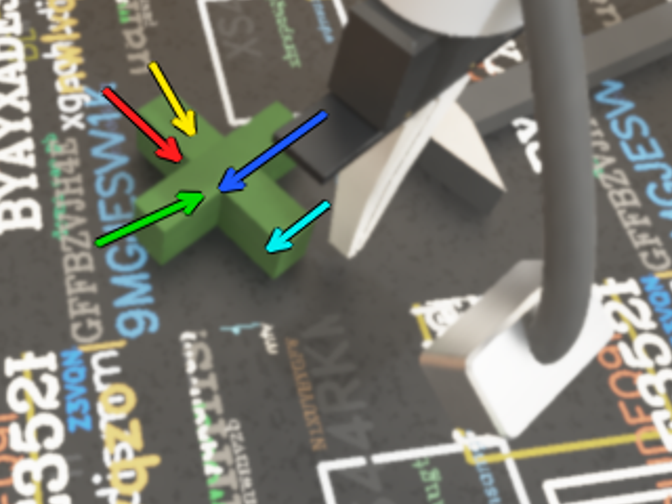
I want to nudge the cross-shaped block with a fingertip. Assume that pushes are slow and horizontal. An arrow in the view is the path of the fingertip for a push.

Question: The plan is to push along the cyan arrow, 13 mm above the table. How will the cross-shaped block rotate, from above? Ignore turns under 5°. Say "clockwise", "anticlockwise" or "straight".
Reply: clockwise
